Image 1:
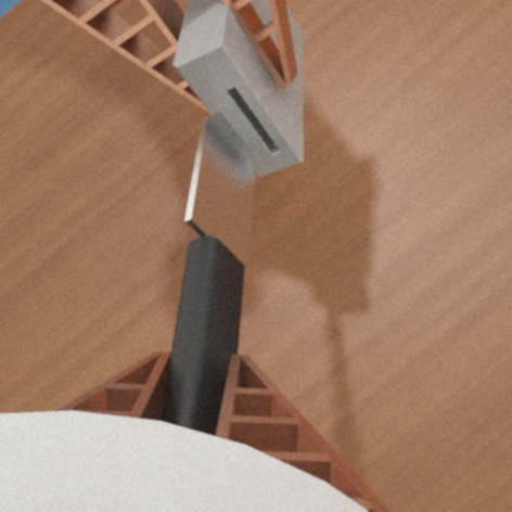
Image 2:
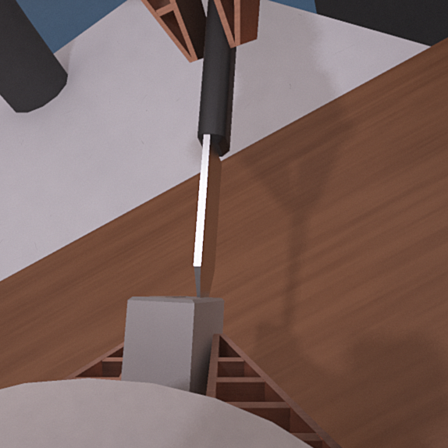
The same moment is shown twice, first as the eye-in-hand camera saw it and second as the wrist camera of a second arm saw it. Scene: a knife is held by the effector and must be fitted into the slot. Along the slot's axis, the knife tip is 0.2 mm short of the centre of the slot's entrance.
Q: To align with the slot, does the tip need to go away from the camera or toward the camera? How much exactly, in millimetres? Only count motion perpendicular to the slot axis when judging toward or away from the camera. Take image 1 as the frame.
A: toward, 3.0 mm

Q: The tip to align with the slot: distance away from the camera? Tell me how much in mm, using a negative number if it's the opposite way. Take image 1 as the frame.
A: -3.0

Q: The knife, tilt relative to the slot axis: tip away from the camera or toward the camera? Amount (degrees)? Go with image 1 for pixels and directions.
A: toward, 1 degree

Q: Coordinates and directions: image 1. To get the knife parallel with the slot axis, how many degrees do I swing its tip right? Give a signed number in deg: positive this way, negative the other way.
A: 0

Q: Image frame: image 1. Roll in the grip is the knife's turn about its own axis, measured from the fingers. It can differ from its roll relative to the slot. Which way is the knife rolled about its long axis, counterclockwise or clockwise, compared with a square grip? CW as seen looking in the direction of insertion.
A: counterclockwise
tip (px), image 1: x=232, y=129
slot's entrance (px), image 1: x=254, y=123
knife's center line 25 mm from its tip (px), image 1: x=224, y=194
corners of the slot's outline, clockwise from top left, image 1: x=226, y=91, x=234, y=88, x=279, y=151, x=271, y=154
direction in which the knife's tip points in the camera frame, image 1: [0.05, -0.75, 0.66]
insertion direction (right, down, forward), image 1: [0.04, -0.74, 0.67]
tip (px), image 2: x=203, y=297
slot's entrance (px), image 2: x=180, y=297
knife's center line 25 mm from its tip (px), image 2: x=209, y=210
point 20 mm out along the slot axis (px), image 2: x=185, y=227
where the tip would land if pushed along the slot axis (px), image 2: x=203, y=298
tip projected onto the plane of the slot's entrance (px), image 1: x=232, y=129

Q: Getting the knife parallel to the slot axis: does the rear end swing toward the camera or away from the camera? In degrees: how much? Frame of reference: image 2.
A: 0 degrees

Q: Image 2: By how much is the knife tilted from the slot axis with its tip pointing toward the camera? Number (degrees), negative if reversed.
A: 0
